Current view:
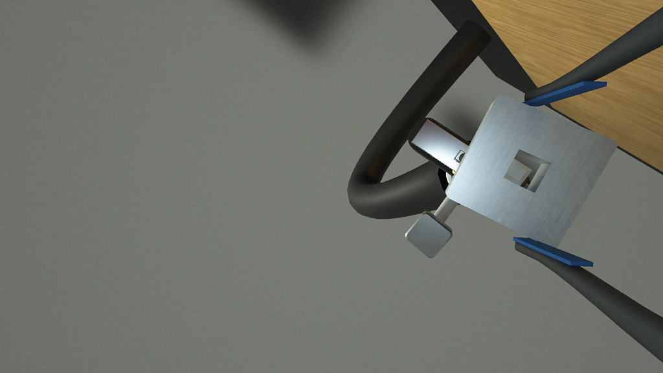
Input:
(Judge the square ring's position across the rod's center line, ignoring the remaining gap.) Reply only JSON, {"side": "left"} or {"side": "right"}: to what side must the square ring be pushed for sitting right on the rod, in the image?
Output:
{"side": "right"}
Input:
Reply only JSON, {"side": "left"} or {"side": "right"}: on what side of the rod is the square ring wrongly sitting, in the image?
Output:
{"side": "left"}
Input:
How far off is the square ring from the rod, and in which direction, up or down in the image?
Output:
0.7 mm up
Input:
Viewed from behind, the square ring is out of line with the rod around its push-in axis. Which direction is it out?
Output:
Counterclockwise
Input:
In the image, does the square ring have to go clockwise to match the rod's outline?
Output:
Yes.
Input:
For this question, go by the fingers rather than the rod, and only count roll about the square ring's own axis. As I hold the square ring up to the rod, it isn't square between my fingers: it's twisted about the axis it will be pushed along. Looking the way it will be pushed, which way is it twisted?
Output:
Clockwise
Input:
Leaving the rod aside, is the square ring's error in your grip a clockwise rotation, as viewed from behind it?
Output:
Yes
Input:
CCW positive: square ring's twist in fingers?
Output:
-24°
